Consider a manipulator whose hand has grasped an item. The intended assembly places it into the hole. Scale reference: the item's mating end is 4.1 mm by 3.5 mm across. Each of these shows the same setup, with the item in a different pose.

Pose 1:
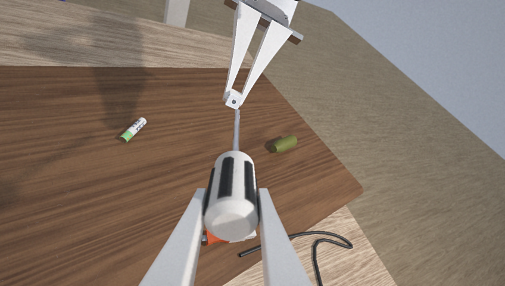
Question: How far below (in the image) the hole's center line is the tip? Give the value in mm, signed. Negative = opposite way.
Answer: 1.2
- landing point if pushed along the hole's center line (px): [237, 103]

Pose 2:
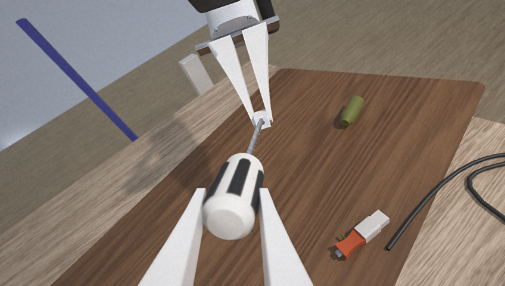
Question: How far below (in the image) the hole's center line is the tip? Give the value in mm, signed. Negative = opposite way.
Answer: -4.8
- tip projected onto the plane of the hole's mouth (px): [260, 117]

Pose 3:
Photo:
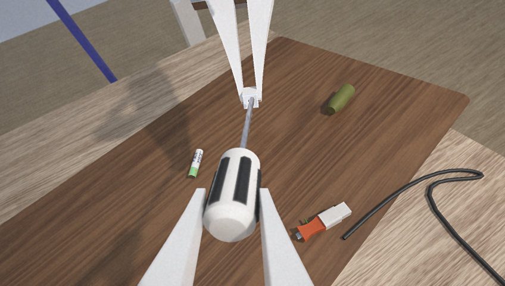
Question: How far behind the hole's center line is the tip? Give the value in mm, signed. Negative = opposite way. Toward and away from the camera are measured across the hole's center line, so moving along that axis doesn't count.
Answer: -4.3
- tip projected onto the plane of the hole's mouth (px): [252, 96]

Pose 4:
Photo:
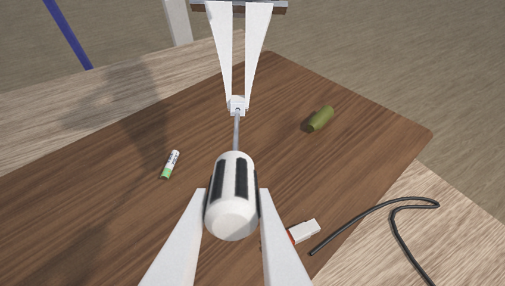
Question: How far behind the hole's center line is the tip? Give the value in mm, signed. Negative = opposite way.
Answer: 0.0
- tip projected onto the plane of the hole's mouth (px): [237, 110]

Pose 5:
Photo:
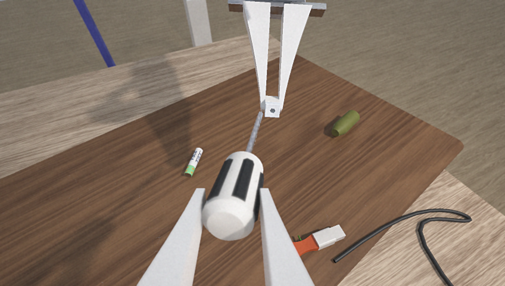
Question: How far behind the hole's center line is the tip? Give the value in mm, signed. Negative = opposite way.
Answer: 0.4
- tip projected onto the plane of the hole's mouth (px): [260, 112]

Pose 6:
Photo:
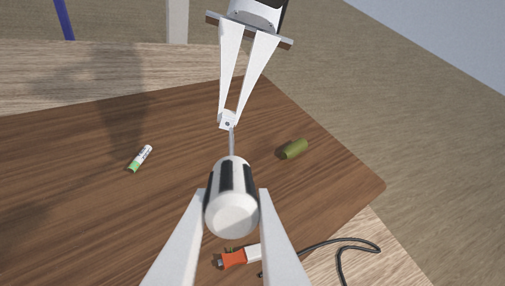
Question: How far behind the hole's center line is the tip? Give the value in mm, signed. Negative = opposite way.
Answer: 1.2
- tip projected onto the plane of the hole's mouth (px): [231, 125]

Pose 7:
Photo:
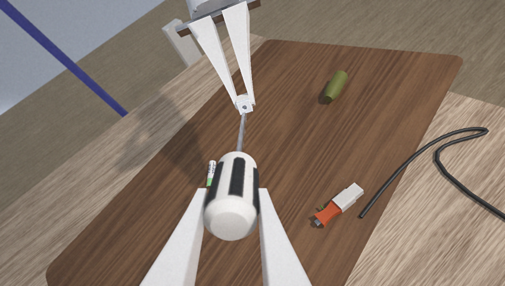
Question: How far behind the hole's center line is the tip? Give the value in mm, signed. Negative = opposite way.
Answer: -1.6
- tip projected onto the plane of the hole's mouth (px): [244, 105]

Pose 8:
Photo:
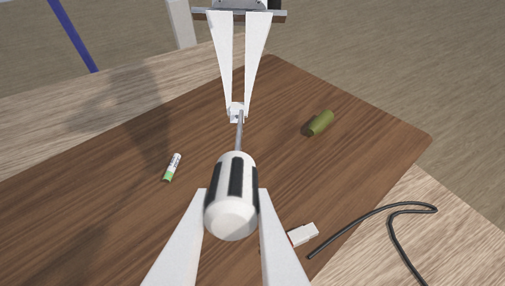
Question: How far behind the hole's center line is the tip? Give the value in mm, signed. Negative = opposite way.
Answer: -7.0
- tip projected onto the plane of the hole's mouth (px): [241, 109]
